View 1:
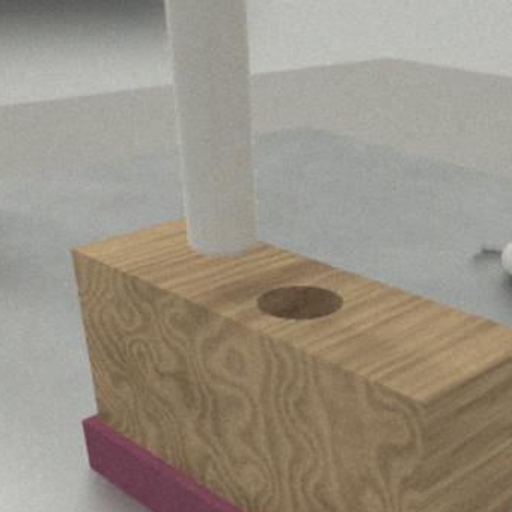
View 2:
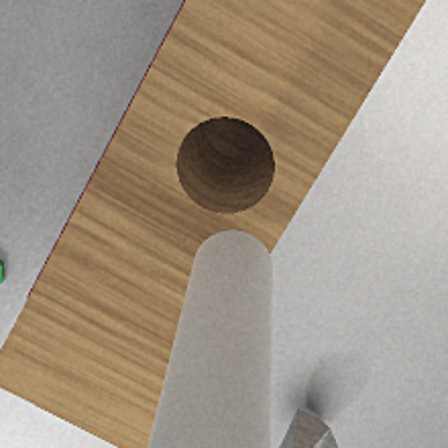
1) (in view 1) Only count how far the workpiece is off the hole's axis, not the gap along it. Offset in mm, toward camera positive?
-2.7 mm
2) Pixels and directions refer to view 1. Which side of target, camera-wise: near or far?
Far.
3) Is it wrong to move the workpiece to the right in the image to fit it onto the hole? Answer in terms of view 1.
No
